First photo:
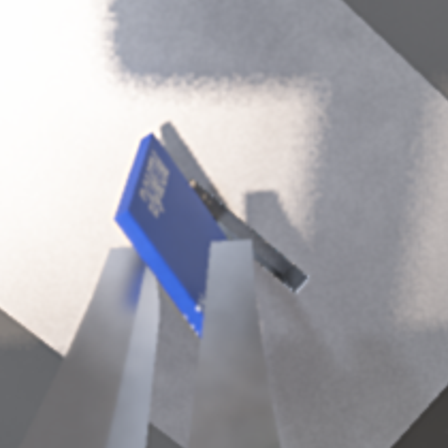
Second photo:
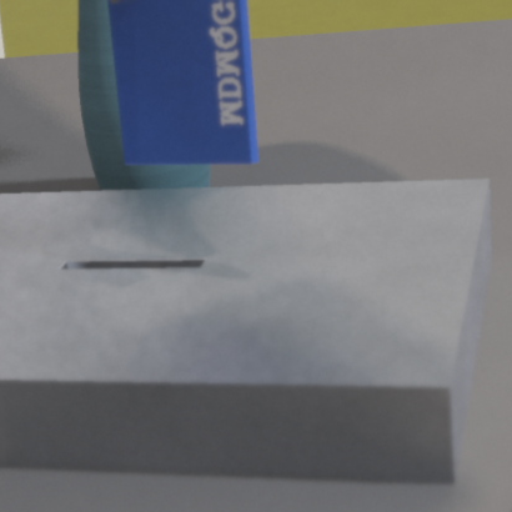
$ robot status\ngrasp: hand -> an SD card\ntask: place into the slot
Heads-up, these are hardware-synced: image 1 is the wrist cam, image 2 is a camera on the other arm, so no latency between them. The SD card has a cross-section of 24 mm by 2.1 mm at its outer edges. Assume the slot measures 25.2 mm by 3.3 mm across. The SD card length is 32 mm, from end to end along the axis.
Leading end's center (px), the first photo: [193, 201]
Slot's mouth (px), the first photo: [244, 237]
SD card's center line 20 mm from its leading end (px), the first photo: [184, 255]
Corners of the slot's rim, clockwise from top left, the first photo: [192, 179], [308, 278], [295, 293], [178, 195]
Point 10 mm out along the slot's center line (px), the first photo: [252, 250]
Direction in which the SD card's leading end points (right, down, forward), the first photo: [-0.02, -0.41, 0.91]
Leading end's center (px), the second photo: [189, 163]
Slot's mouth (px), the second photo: [131, 263]
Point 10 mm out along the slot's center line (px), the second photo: [120, 208]
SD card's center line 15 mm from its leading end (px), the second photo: [181, 65]
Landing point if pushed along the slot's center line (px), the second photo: [205, 264]
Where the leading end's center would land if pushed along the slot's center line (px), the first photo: [184, 181]
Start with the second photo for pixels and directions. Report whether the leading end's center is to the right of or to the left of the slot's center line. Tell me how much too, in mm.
12 mm right
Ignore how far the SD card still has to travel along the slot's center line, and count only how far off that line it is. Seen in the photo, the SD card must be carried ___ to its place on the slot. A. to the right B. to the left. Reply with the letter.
B
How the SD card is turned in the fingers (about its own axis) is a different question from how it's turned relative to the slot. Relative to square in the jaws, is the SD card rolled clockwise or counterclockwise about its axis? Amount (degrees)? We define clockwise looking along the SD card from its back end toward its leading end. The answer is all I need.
29° counterclockwise
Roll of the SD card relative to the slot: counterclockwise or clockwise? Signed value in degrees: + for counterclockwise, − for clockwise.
-15
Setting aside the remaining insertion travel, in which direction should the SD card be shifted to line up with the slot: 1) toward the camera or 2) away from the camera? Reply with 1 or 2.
2
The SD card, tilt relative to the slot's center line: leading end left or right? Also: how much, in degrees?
4° left
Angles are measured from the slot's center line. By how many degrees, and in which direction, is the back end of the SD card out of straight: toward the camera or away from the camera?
13°, away from the camera
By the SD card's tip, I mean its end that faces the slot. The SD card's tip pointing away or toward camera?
toward
